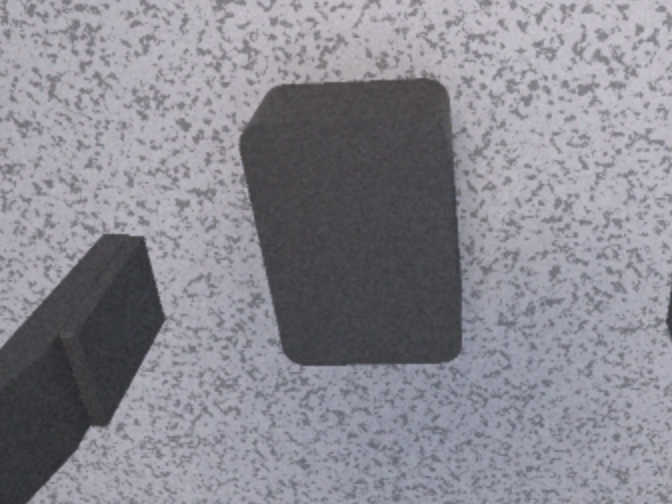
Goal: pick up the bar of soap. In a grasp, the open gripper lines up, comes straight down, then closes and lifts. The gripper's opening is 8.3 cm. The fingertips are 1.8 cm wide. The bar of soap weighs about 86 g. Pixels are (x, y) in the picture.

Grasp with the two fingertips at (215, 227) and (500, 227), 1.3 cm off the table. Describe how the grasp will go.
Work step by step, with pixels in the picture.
Way in: clear.
The fingers overlap it by 1.1 cm from their tips.
Width at the pads: 5.3 cm
Once gripped, the pads press on it head-on.
Weight: about 86 g
Center of mass: (363, 228), 0.1 cm horizontally from the middle of where it's gripped
The pads can hold that.
Answer: It's held firmly, and lifts cleanly.
